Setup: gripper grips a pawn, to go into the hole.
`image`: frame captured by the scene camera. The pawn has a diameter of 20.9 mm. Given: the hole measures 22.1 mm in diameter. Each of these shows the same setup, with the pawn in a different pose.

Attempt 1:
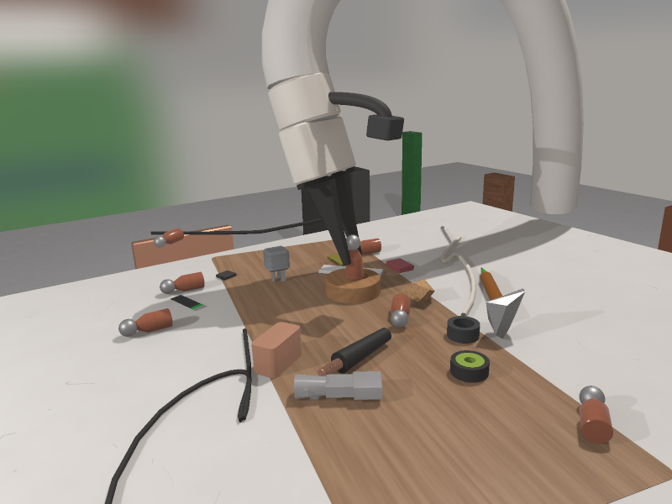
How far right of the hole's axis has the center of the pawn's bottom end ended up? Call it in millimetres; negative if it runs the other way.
-6.0
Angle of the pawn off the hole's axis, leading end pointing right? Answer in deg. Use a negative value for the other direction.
2.1
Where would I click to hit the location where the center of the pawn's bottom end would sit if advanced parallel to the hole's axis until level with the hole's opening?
(354, 278)

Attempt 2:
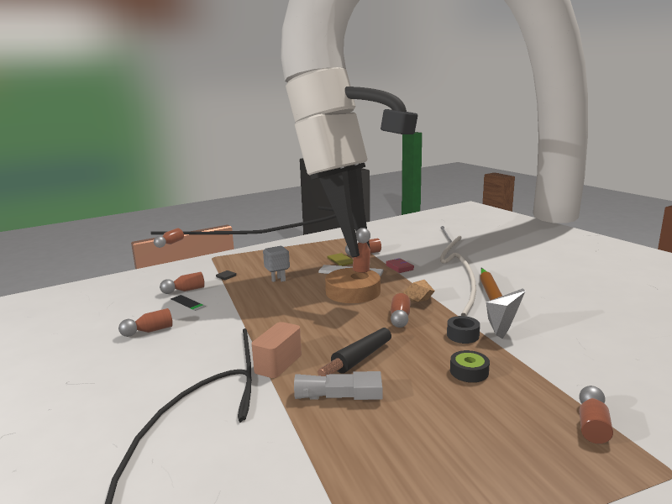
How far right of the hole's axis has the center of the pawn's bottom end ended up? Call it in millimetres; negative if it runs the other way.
1.8
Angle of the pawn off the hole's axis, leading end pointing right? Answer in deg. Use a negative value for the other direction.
-3.8
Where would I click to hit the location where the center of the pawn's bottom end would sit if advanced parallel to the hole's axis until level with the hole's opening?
(361, 274)

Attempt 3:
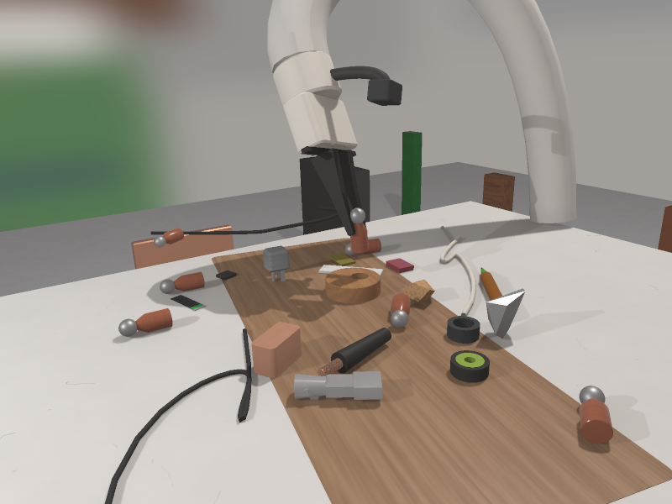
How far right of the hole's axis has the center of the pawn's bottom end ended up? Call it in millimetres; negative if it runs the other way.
0.9
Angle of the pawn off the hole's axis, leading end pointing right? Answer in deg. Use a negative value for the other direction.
3.0
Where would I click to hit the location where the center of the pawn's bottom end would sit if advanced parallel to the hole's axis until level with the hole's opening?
(360, 275)

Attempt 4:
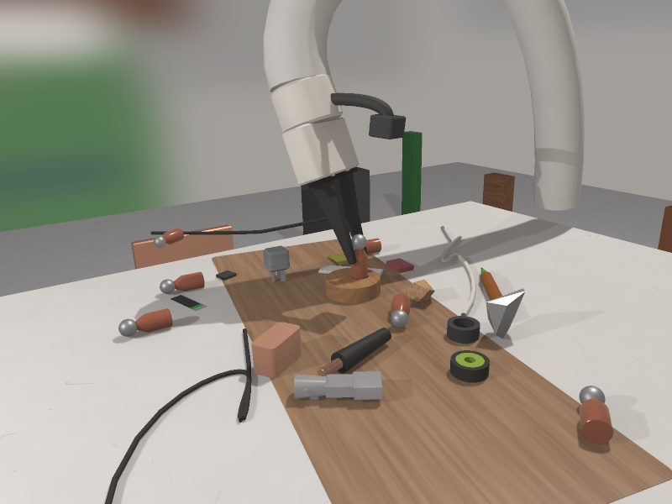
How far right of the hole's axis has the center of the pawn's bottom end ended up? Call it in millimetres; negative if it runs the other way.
0.0
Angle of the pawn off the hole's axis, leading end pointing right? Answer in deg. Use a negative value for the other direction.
0.2
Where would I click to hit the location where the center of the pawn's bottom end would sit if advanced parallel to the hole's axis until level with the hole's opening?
(359, 276)

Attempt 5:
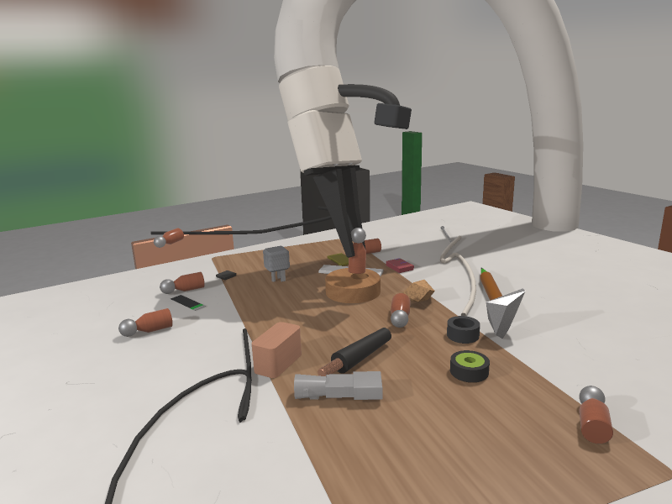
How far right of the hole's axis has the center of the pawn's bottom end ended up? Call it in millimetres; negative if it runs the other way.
-3.4
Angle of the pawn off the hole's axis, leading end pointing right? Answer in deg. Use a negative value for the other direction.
-3.1
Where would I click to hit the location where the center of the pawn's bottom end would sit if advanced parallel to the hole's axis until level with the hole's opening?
(357, 280)

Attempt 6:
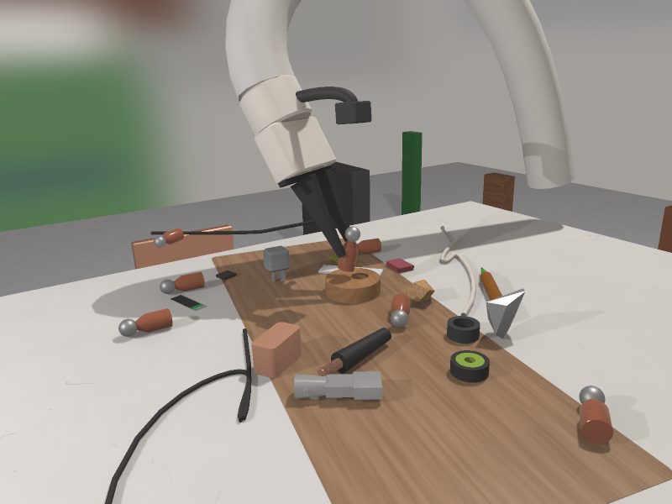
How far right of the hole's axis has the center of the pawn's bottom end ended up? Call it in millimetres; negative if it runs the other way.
-16.9
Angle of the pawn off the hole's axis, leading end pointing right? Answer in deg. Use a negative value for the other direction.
-12.2
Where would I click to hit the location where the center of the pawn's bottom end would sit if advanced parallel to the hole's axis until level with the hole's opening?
(346, 277)

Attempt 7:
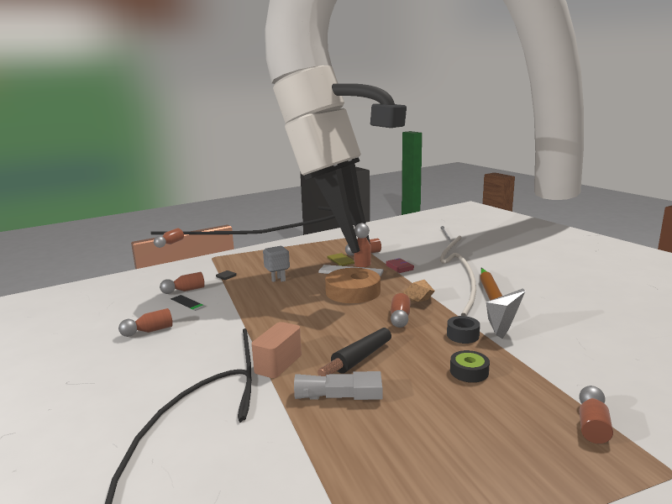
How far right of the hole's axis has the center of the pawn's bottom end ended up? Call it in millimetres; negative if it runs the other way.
4.0
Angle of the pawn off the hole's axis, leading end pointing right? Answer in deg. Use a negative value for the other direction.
0.7
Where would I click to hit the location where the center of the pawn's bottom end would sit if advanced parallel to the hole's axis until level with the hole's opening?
(362, 272)

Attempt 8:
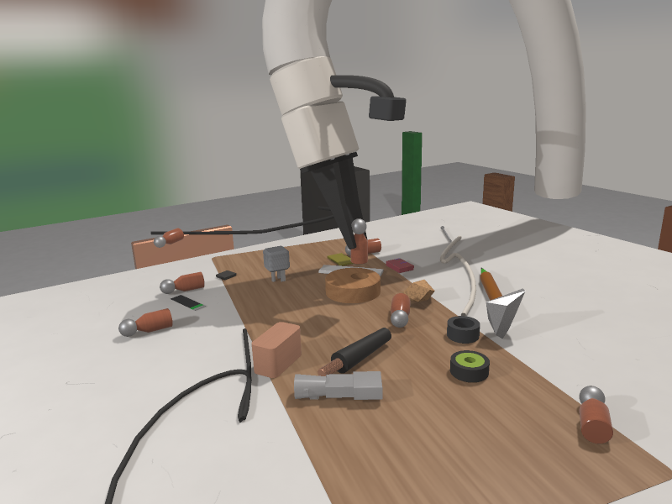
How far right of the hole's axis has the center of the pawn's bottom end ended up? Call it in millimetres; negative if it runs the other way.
0.0
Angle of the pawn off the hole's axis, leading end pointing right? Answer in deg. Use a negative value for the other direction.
0.0
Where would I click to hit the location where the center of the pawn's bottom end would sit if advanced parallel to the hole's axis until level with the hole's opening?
(359, 276)
